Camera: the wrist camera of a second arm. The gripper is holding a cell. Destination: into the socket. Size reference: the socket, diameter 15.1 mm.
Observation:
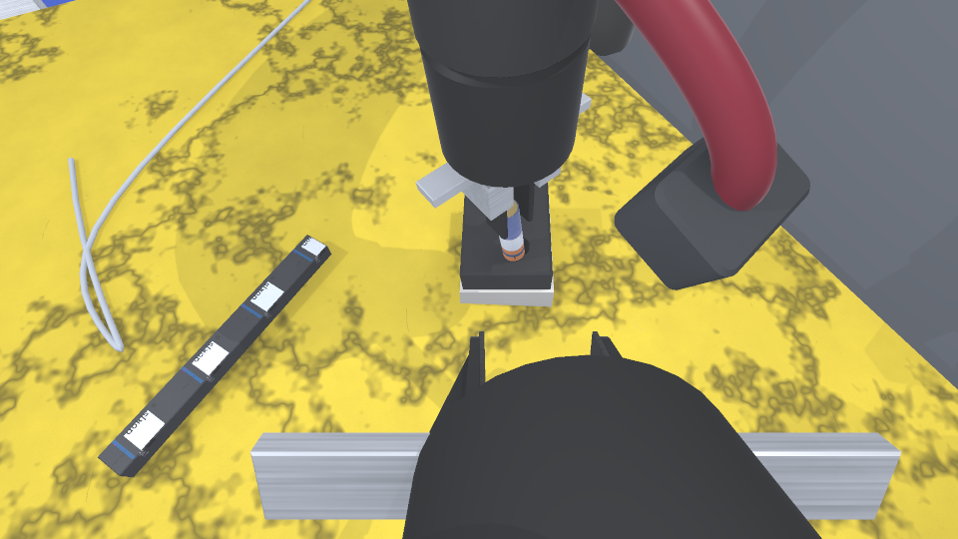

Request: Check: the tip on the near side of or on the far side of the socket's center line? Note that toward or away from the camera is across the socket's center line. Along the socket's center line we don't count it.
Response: near side

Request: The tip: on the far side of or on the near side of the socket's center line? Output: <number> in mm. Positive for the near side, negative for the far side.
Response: 5

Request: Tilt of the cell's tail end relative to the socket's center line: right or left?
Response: left

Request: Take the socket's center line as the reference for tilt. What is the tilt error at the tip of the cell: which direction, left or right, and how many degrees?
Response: Right, 5°

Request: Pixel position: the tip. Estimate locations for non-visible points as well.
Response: (513,251)

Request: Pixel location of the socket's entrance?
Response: (518,246)

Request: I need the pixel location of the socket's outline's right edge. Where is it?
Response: (530,246)

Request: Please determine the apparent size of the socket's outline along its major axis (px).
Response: 23 px

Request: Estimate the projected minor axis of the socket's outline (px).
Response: 19 px

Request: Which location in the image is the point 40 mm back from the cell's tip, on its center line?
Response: (507,217)

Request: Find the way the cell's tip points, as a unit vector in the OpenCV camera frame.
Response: [0.16, 0.45, 0.88]

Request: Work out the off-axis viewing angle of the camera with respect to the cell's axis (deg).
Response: 30°

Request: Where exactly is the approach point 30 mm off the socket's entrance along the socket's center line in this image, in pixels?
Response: (519,220)

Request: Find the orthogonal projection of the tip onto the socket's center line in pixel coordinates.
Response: (518,245)

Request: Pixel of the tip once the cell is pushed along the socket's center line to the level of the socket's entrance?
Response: (513,252)

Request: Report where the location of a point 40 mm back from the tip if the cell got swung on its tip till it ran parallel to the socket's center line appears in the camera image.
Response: (513,216)
